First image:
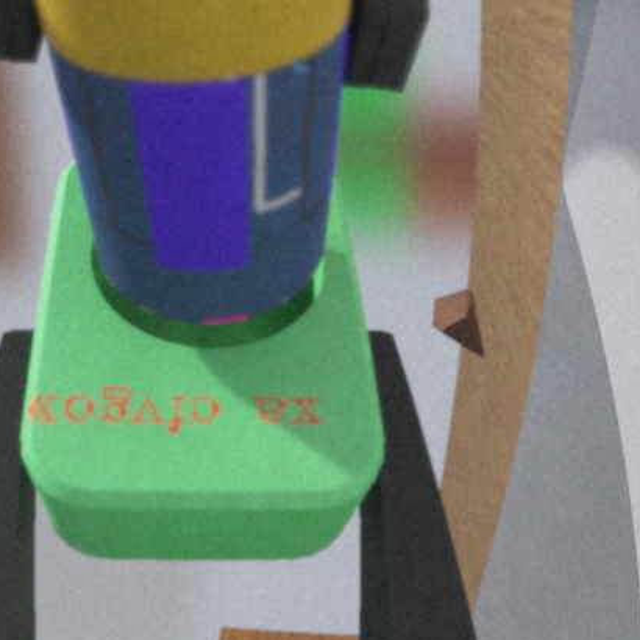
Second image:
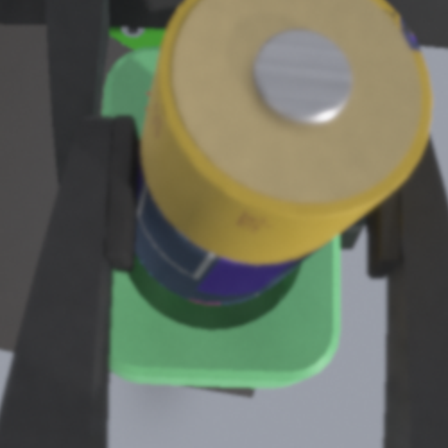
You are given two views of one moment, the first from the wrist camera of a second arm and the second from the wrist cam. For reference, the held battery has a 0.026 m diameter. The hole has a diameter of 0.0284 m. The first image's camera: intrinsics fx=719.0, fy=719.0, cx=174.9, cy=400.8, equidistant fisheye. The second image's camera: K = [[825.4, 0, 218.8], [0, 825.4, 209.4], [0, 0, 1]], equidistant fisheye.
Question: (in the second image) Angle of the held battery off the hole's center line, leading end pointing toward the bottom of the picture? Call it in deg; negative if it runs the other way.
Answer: 0
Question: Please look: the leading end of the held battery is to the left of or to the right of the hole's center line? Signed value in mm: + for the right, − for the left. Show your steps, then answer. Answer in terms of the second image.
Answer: Leading end at [215, 217], hole at [213, 237]
Gap along the axis ≈ 4.9 mm
Pushed straight in, it lands at [213, 226]
Its miss has a component of 0.0 px to the left
Scale that way ≈ 6.55 px/mm
Offset = 0.0 / 6.55 = 0.0 mm
So: 0.0
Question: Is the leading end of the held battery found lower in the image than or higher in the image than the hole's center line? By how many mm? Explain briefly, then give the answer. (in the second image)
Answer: Leading end at [215, 217], hole at [213, 237]
Gap along the axis ≈ 4.9 mm
Pushed straight in, it lands at [213, 226]
Its miss has a component of 11.5 px toward the top of the picture
Scale that way ≈ 6.37 px/mm
Offset = 11.5 / 6.37 = 1.8 mm
So: higher, 1.8 mm
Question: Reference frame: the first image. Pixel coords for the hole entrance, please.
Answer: [208, 251]
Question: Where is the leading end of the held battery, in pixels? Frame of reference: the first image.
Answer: [210, 234]
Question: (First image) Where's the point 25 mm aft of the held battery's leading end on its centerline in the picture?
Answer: [197, 46]
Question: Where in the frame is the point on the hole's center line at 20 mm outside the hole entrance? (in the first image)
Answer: [215, 120]
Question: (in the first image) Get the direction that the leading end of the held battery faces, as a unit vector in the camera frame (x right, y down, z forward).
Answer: [0.08, 0.50, 0.86]
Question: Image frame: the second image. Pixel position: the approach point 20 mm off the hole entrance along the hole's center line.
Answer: [224, 200]
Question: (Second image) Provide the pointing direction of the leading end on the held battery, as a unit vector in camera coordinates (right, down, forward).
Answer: [-0.16, 0.26, 0.95]
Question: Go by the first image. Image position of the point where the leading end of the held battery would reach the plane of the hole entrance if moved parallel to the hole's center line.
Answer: [209, 262]
